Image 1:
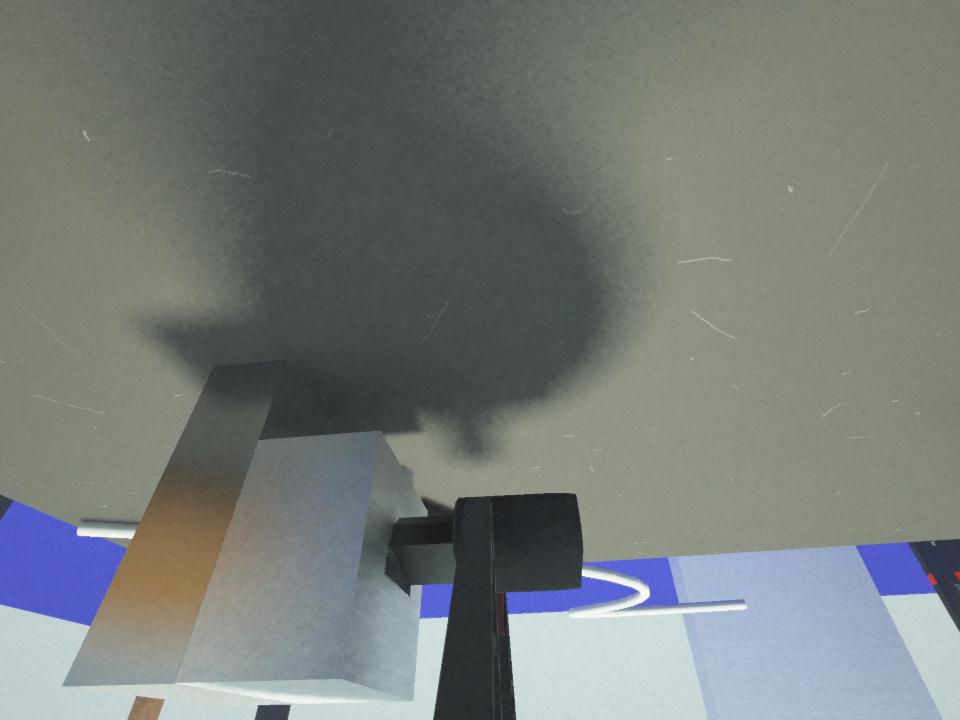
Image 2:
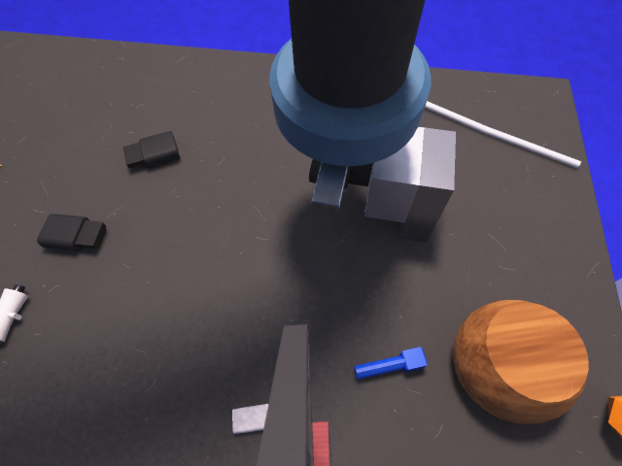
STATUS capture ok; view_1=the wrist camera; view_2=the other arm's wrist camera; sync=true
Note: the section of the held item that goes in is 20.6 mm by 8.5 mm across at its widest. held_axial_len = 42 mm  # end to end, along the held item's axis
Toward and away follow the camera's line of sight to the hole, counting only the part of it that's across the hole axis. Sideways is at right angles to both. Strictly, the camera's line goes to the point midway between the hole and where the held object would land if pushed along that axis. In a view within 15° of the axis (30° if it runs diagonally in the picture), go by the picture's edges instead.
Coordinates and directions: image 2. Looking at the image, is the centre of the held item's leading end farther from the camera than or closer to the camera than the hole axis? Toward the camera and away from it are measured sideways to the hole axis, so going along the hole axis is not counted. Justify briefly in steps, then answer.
Image 2: tip at (370, 173), hole at (372, 169)
Image 1: tip at (402, 549), hole at (400, 565)
Let g be the gap along the axis, d the offset away from image 2's camera, and s the offset downward in image 2
s ≈ 2.7 mm
In image 2 it looks 0.4 mm out along the axis: 1.0 g + 0.02 d = 0.4
In image 1 it looks -3.6 mm across the axis (down is positive): -0.59 d - 0.81 s = -3.6
Solving: g = 0.4 mm, d = 2.4 mm
Answer: Farther
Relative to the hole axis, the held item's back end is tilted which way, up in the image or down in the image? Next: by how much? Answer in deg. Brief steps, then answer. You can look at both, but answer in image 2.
Tip at (370, 173)
30 mm back along its center line: (329, 166)
If it were straight, that would be at (329, 167)
The difference has a component of 0.9 px up in the image
At about 1.41 px/mm, that's 0.9 / 1.41 = 0.6 mm
Its back end leans asin(0.6 / 30) = 1° that way, so its tip points down in the image
Answer: Up, 1 degree
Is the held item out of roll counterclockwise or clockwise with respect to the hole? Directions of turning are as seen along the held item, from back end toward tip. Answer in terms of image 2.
Clockwise
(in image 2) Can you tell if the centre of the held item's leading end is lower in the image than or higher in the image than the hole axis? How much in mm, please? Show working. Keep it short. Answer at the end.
Tip at (370, 173), hole at (372, 169)
Gap along the axis ≈ 0.4 mm
Pushed straight in, it lands at (371, 173)
Its miss has a component of 3.9 px down in the image
Scale that way ≈ 1.43 px/mm
Offset = 3.9 / 1.43 = 2.7 mm
Answer: Lower, 2.7 mm
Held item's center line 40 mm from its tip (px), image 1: (568, 542)
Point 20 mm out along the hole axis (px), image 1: (483, 561)
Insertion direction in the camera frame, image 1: [-0.99, 0.09, 0.09]
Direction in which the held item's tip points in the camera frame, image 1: [-0.99, 0.07, 0.08]
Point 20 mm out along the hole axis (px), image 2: (343, 165)
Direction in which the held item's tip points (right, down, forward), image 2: [0.98, 0.18, -0.11]
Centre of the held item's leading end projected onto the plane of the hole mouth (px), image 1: (401, 549)
